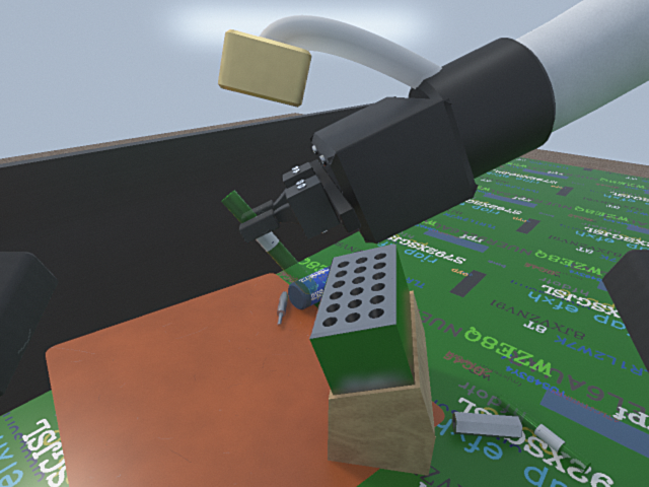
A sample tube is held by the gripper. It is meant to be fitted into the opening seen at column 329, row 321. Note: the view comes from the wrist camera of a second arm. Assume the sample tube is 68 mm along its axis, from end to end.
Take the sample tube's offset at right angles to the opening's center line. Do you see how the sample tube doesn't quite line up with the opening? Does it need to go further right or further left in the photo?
It needs to go further right.
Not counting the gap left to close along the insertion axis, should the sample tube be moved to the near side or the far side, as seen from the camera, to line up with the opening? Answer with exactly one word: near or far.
far
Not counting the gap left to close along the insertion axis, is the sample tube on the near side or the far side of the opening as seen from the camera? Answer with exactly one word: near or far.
near
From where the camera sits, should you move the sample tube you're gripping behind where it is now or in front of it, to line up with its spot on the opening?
Behind
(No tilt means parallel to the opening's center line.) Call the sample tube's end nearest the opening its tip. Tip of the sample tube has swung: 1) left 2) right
2
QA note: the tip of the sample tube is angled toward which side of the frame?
Right
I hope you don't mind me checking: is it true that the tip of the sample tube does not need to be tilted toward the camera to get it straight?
Yes
